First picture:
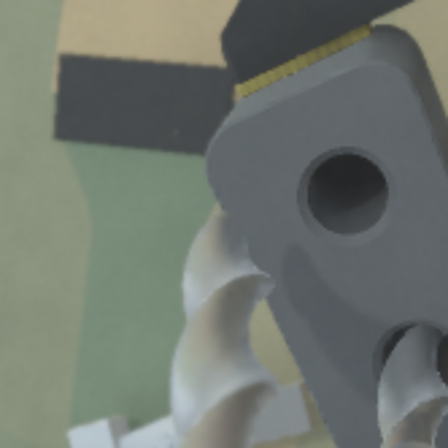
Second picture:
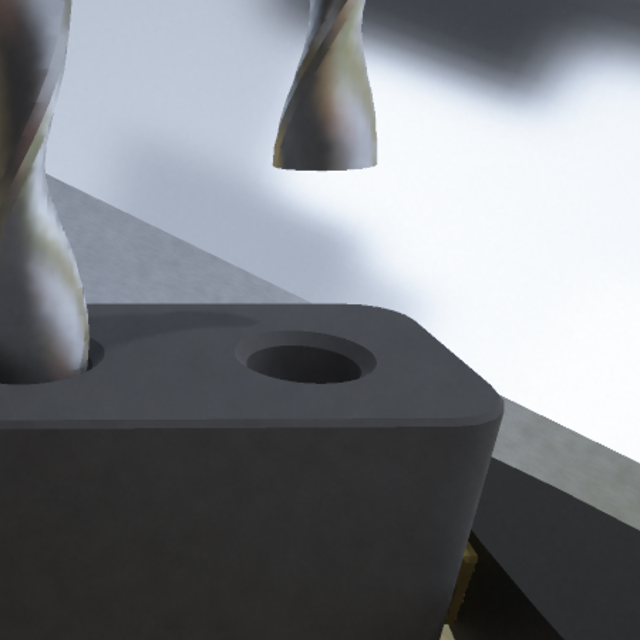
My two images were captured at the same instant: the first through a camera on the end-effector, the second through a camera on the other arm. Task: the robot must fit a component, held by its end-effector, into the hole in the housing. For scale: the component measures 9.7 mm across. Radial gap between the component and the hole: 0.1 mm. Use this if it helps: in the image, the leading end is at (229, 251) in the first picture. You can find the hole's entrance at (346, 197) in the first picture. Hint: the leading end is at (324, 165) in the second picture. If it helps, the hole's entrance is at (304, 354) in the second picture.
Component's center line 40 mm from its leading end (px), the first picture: (224, 415)
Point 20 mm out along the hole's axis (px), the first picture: (332, 252)
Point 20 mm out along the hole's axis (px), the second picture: (333, 98)
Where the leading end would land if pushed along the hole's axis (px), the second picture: (307, 311)
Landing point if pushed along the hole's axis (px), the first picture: (248, 213)

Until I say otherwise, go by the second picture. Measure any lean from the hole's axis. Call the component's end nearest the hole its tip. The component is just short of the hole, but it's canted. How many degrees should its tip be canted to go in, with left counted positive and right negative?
+2.1°

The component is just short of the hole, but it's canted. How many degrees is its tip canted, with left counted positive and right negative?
-2.1°

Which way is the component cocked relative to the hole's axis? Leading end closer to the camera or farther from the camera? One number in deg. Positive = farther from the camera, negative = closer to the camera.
8.5

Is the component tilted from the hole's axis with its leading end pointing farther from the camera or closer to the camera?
Farther

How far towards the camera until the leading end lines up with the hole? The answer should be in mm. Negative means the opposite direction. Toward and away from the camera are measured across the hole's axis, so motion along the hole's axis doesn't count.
12.3

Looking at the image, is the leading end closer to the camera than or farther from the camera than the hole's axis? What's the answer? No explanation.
Farther

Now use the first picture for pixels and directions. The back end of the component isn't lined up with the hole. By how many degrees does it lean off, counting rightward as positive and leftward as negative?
+8.4°

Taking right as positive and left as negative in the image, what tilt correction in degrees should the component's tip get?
8.4°

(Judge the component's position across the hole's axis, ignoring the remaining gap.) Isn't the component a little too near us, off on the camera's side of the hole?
No

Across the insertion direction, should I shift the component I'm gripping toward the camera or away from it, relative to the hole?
I should shift it toward the camera.
